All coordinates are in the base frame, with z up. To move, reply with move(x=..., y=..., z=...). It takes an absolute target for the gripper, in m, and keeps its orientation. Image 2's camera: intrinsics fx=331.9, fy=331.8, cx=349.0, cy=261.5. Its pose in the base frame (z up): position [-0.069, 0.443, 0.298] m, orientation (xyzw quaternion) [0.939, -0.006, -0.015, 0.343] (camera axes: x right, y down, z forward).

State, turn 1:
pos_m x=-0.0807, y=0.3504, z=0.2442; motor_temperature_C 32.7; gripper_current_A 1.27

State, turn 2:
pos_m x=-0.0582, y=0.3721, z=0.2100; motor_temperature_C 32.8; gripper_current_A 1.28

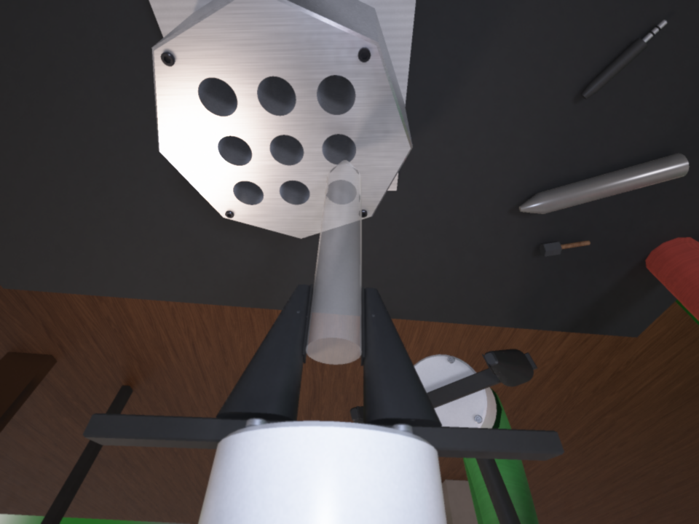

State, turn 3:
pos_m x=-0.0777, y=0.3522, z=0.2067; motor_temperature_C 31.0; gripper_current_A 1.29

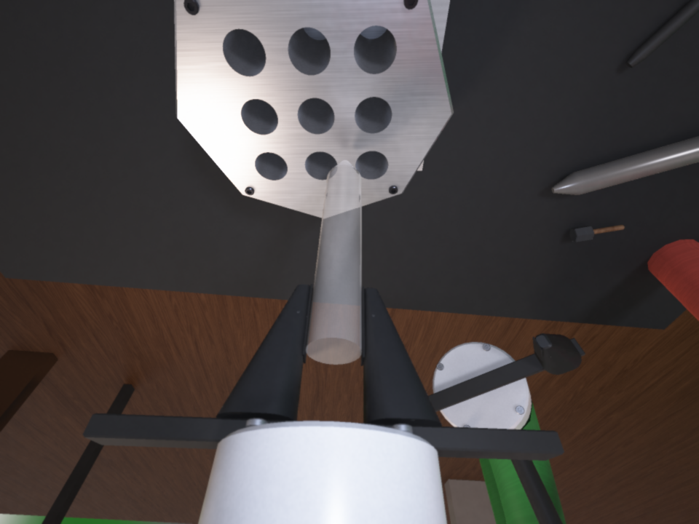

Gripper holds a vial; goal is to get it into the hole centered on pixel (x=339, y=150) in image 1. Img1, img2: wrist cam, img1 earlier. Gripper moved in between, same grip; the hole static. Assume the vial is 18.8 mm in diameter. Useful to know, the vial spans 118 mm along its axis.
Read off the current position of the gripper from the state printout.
x=-0.0777, y=0.3522, z=0.2067

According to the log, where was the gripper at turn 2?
x=-0.0582, y=0.3721, z=0.2100
